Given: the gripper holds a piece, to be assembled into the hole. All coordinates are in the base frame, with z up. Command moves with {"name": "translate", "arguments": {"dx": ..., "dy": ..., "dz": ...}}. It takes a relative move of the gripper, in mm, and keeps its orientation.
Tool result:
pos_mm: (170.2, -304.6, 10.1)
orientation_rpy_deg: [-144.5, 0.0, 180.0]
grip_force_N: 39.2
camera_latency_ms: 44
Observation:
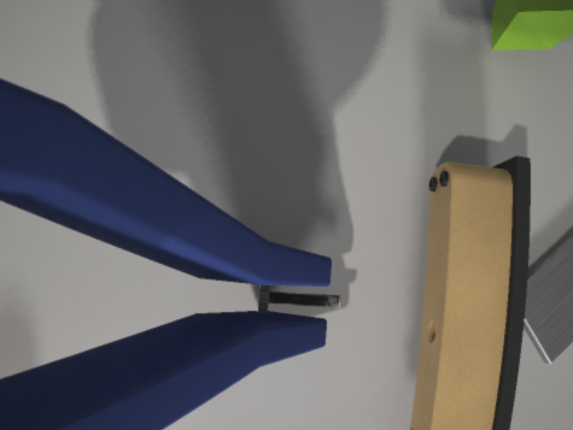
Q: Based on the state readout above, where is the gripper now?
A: (170.2, -304.6, 10.1)
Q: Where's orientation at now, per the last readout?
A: [-144.5, 0.0, 180.0]
